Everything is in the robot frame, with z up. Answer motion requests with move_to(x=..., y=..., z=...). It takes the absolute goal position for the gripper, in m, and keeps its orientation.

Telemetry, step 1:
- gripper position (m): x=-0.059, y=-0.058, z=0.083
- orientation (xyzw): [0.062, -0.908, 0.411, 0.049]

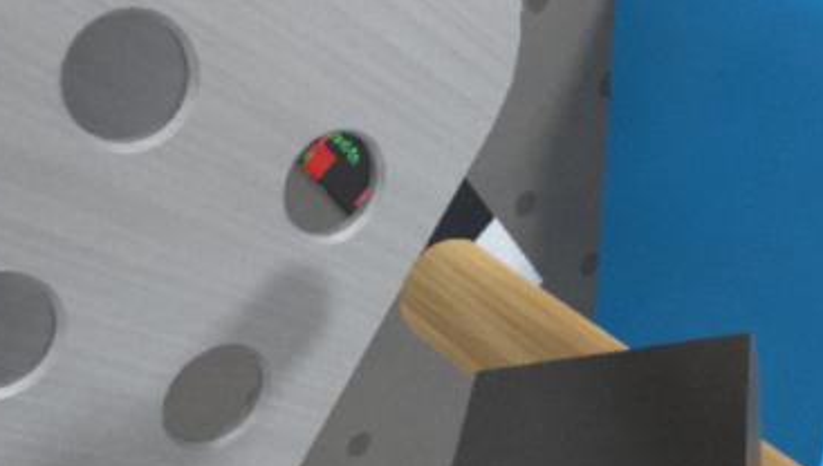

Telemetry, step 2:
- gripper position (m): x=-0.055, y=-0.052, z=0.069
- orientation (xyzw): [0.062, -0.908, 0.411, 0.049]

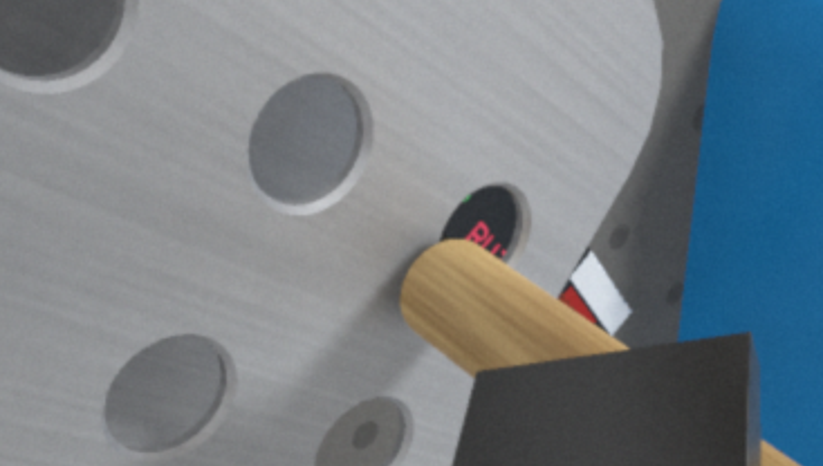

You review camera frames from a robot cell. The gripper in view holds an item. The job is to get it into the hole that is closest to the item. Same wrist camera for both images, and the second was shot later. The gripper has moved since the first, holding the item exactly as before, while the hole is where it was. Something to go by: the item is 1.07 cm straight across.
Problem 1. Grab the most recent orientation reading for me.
[0.062, -0.908, 0.411, 0.049]
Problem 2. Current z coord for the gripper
0.069 m
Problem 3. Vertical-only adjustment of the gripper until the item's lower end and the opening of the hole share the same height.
move_to(x=-0.055, y=-0.052, z=0.067)
